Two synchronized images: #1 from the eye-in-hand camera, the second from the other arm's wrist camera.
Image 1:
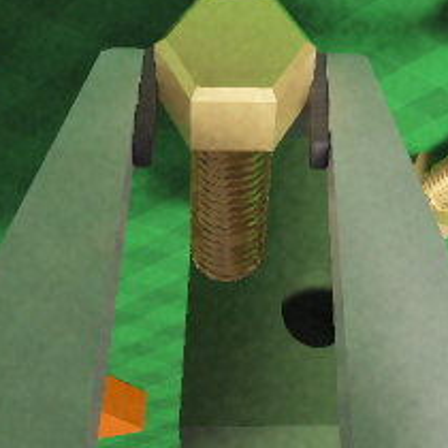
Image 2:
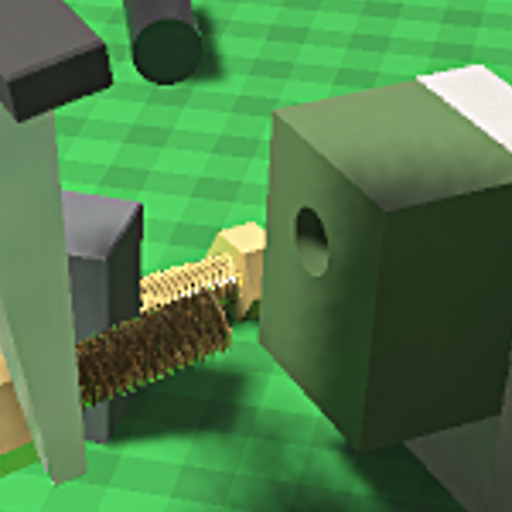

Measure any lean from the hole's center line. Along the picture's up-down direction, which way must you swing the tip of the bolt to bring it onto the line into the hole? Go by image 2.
Downward
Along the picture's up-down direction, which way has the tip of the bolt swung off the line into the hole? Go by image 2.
Upward
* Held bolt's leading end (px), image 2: (218, 318)
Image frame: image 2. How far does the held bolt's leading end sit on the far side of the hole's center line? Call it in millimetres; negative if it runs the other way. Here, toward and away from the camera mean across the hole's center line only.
-13.5
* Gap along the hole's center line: 27.1 mm
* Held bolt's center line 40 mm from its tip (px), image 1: (234, 75)
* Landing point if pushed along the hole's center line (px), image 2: (355, 284)
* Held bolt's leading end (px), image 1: (227, 248)
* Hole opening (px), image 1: (317, 308)
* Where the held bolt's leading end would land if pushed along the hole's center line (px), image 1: (226, 309)
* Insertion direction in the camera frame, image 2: [0.92, -0.26, 0.28]
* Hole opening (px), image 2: (311, 241)
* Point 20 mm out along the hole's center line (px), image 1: (326, 265)
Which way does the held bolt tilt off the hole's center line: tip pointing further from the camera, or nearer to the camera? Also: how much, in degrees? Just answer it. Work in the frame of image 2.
Nearer, 7.0 deg
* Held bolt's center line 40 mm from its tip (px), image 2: (8, 406)
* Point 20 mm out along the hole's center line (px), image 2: (213, 264)
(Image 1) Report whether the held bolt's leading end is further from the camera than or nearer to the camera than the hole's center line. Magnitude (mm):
Nearer, 1.9 mm
